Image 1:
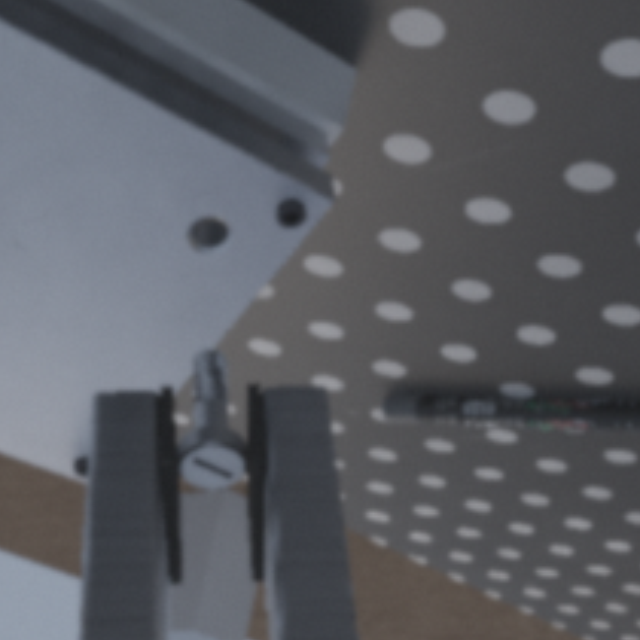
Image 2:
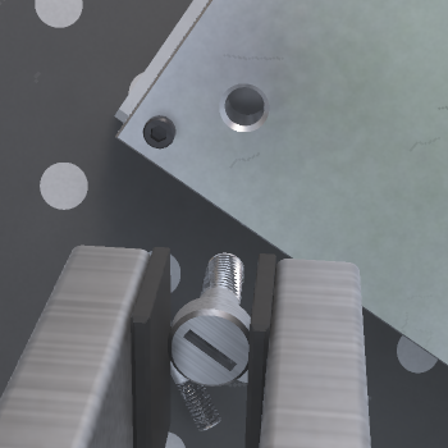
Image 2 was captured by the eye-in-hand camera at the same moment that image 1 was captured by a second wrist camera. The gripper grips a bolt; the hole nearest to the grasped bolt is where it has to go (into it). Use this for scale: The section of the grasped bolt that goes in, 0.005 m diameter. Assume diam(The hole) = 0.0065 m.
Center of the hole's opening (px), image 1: (210, 235)
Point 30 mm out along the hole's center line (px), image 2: (227, 167)
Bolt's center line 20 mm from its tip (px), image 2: (210, 346)
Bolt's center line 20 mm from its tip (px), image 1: (212, 463)
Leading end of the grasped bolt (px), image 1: (210, 359)
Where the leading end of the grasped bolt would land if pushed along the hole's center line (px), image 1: (202, 185)
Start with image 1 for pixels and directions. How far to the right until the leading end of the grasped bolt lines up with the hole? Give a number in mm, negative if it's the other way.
0.9
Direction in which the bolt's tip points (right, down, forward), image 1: [-0.05, -0.81, 0.58]
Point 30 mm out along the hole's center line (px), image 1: (215, 359)
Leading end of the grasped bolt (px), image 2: (225, 269)
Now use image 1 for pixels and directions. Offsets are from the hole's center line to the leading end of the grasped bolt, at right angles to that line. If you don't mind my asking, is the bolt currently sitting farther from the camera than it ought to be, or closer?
closer
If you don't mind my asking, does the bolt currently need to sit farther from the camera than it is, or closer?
farther
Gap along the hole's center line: 40.4 mm
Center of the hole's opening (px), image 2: (244, 108)
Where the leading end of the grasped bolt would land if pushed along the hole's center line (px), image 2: (247, 167)
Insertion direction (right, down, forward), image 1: [-0.06, -0.81, 0.58]
